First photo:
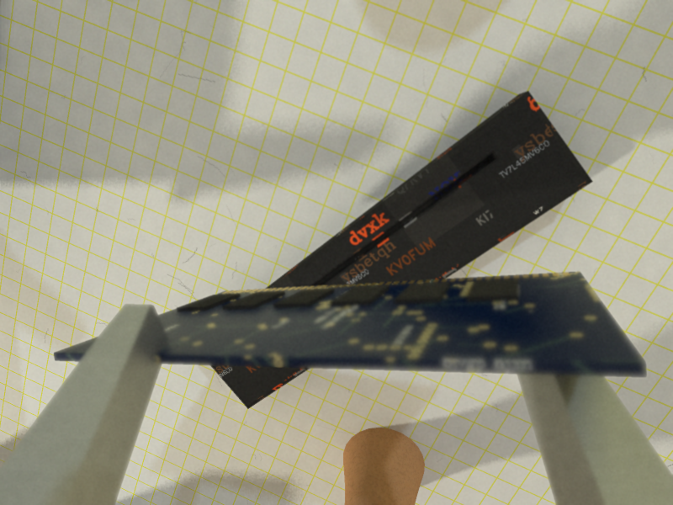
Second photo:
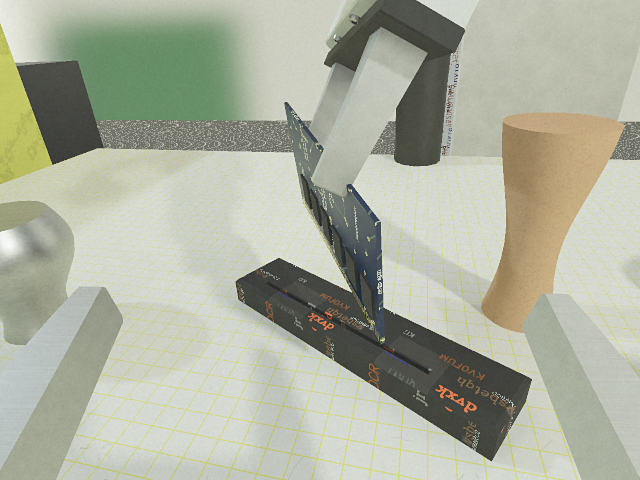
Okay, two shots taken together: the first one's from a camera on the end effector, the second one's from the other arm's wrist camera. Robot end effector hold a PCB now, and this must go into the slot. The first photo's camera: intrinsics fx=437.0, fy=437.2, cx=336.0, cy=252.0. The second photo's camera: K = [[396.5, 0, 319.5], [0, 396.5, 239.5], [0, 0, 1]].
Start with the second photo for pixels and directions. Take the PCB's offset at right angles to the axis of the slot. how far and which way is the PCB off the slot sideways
1 mm right
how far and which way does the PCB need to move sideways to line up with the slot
1 mm left
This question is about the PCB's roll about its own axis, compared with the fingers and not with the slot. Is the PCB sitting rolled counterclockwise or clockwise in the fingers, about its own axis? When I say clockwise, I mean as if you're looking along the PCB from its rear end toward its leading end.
Counterclockwise
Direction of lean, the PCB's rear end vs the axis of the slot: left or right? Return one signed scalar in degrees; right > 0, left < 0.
-5
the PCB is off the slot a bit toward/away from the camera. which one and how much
away, 5 mm
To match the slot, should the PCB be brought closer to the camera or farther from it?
Closer
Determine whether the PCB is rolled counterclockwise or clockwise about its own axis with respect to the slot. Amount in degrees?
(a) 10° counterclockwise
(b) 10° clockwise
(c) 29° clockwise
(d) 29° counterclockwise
c
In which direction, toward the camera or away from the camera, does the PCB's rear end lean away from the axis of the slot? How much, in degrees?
13° toward
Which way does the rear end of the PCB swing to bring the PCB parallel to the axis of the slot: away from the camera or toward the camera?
Away
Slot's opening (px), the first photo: [367, 249]
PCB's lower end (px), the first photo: [374, 285]
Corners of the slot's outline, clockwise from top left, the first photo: [264, 320], [486, 157], [491, 163], [268, 325]
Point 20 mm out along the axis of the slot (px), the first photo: [359, 267]
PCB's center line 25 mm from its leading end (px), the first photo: [338, 310]
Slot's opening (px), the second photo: [335, 319]
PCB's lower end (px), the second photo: [335, 258]
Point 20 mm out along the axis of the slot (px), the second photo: [334, 283]
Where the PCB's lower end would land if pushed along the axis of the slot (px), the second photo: [337, 312]
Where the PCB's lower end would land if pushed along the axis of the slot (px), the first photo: [382, 255]
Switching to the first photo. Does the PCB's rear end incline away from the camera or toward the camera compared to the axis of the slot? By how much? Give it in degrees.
3° toward
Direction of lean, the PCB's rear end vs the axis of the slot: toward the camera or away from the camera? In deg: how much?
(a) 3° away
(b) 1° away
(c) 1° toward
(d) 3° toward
d
